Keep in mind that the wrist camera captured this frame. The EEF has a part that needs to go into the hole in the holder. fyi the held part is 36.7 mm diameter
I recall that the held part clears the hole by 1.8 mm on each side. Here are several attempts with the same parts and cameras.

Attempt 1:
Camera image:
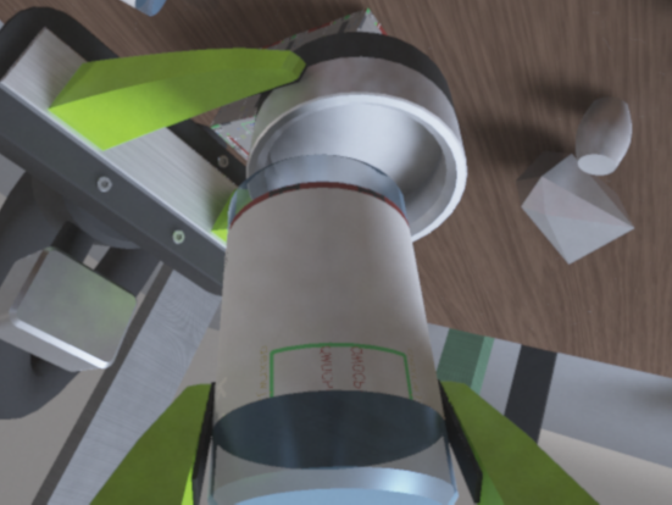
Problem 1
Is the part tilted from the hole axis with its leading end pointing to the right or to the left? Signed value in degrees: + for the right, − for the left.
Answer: -4
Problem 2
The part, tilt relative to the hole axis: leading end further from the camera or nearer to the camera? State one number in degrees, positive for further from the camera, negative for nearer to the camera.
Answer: -4
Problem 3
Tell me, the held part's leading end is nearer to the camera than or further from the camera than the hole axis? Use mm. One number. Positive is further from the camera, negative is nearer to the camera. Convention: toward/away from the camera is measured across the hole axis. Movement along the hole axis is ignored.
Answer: -1
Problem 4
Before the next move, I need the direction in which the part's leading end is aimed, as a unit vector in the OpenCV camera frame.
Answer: [-0.01, -0.77, 0.64]
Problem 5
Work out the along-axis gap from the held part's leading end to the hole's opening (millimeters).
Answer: 8 mm

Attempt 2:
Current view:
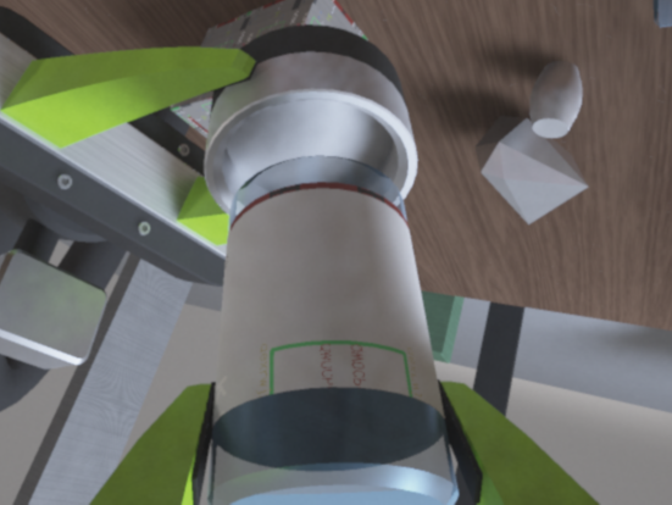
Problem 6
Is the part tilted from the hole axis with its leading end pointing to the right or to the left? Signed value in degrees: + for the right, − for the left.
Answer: 0
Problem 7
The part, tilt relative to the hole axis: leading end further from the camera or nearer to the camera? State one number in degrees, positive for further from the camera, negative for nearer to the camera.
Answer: 0
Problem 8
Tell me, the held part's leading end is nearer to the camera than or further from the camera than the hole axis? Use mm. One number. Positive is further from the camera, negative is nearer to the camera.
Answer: -1
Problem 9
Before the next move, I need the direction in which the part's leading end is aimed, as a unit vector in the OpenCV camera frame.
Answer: [-0.01, -0.76, 0.65]
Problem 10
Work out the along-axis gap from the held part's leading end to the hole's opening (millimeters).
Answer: 12 mm

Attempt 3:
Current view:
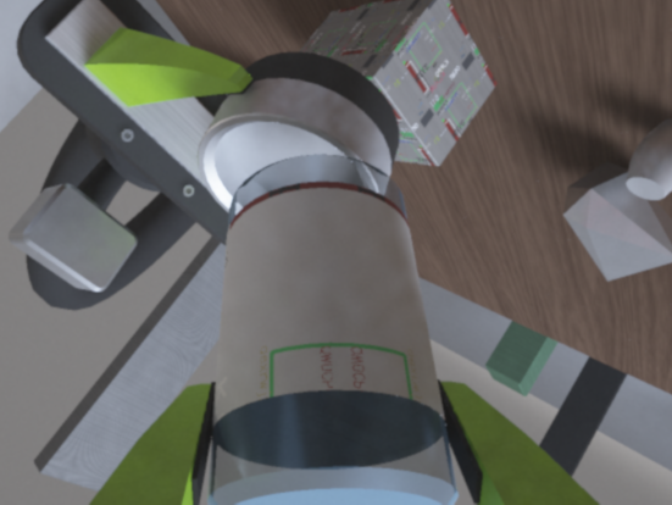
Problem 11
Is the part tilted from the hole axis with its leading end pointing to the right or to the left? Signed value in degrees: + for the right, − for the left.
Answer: -18
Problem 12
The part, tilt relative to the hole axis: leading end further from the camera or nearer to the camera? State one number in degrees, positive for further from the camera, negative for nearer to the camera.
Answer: 6
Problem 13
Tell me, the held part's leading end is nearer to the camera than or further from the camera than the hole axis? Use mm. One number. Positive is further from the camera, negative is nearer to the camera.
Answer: -17
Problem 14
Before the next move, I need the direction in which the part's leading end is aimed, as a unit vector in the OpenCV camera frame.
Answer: [-0.01, -0.77, 0.64]
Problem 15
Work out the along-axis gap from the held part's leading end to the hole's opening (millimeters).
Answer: 15 mm

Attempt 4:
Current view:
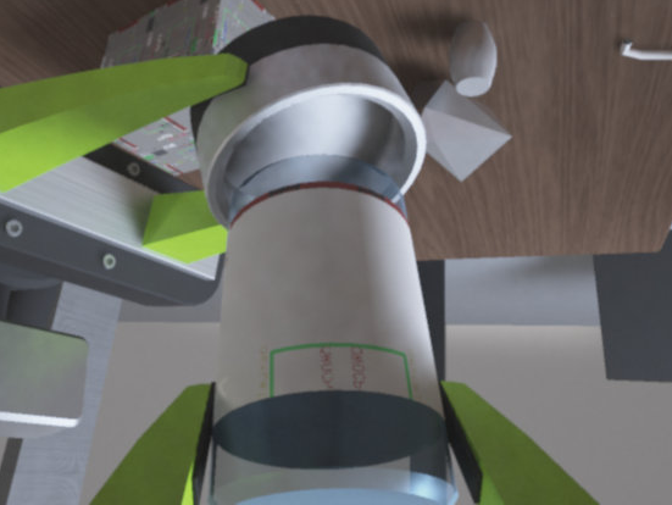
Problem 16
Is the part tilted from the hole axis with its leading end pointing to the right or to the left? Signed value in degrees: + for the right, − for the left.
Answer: 13
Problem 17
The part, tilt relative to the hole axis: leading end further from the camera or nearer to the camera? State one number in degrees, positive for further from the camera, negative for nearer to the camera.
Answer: 4
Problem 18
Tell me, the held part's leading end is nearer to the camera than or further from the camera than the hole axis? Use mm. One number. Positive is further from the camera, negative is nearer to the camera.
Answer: 3
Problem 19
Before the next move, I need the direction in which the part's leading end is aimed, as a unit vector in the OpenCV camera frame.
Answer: [-0.01, -0.77, 0.64]
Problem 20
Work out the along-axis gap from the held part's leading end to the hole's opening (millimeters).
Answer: 5 mm

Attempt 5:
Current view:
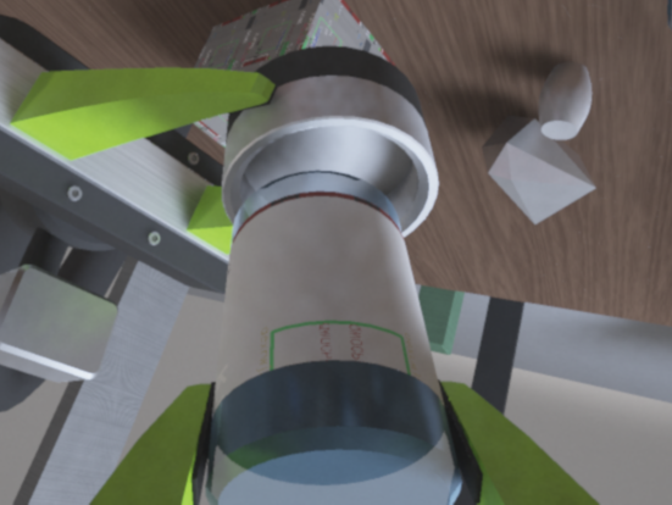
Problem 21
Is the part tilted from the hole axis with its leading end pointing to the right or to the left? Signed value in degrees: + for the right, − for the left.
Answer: -1
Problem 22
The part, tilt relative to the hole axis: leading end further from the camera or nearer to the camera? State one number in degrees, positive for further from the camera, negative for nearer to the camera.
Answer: 11
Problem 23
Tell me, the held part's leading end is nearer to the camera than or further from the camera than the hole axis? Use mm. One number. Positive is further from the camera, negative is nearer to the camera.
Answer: 3
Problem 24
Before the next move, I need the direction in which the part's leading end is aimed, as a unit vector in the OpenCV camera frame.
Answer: [-0.01, -0.63, 0.77]
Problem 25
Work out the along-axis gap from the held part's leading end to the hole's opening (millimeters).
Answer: 7 mm

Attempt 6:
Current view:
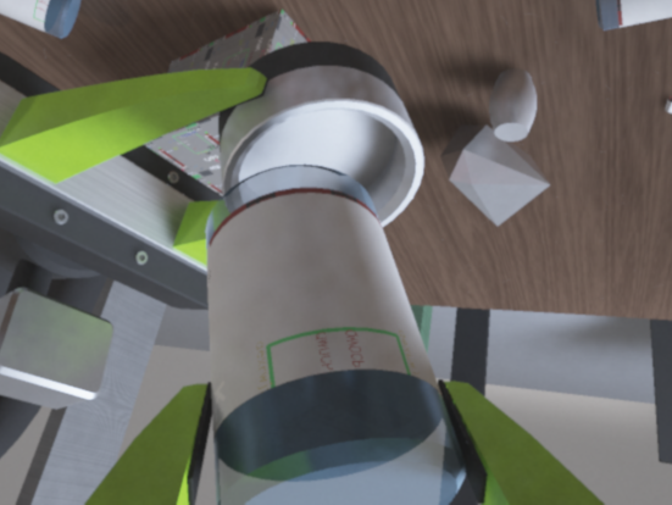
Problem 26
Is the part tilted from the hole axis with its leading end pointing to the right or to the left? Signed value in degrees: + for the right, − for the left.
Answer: -1
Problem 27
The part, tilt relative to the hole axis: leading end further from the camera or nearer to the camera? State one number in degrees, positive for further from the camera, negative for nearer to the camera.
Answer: 3
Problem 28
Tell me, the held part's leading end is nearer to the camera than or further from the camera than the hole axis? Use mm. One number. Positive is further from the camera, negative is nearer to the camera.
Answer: -3
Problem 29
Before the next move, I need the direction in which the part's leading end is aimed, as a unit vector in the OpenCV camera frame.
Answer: [-0.13, -0.68, 0.72]
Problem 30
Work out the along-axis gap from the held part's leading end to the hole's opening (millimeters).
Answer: 13 mm

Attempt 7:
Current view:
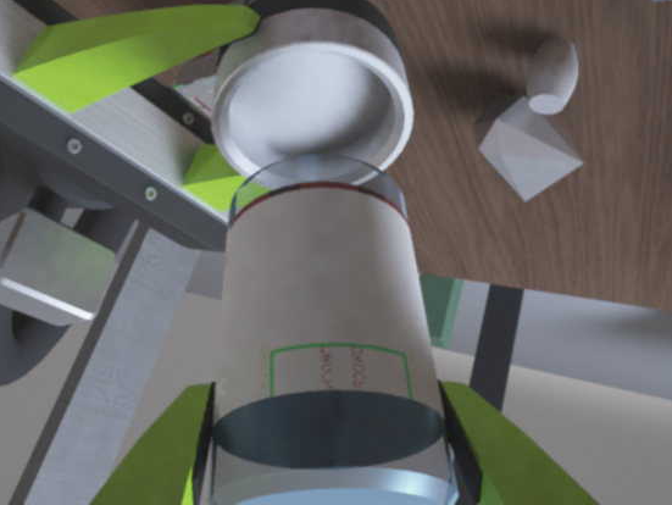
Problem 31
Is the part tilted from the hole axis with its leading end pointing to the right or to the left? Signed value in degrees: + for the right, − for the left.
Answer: 0
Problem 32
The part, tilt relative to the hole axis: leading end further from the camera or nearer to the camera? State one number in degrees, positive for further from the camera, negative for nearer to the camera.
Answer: 0
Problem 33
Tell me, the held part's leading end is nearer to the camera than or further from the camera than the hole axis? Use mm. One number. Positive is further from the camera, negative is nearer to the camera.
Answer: 0
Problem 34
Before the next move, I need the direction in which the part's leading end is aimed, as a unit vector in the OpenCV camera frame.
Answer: [-0.01, -0.77, 0.64]
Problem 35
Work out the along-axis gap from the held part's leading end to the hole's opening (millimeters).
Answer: 25 mm

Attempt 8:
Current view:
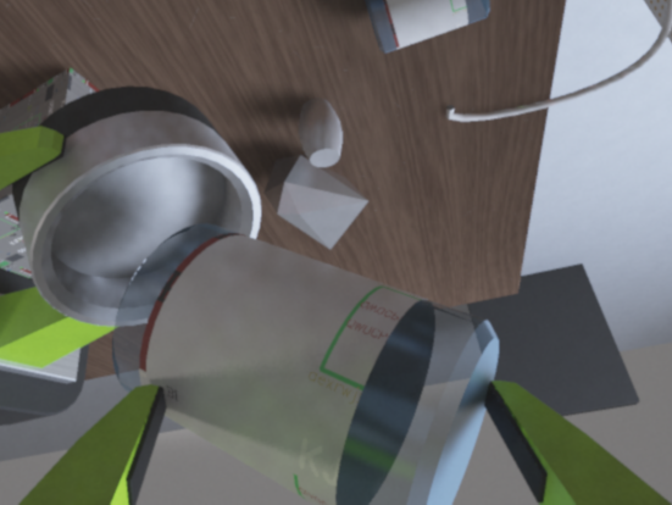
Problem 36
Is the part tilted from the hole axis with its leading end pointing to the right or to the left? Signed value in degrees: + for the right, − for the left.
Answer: -30
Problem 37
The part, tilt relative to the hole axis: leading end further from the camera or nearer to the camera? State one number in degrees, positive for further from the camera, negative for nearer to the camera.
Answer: 5
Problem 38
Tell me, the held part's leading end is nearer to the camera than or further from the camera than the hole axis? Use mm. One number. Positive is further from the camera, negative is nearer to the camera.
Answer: 7
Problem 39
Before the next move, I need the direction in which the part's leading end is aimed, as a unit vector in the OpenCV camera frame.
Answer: [-0.83, -0.26, 0.49]
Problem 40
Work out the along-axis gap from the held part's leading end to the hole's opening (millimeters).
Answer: 12 mm
